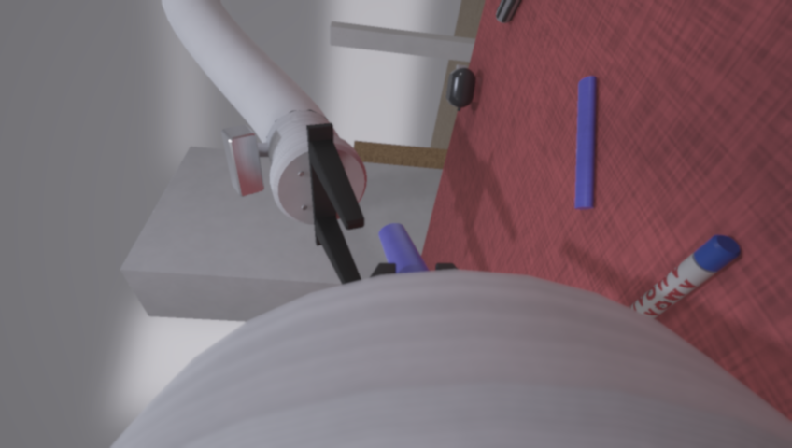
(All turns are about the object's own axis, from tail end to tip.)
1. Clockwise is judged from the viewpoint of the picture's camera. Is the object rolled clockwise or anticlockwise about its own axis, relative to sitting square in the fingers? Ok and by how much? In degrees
Anticlockwise, 17°
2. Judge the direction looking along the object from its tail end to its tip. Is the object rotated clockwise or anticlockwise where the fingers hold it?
Anticlockwise
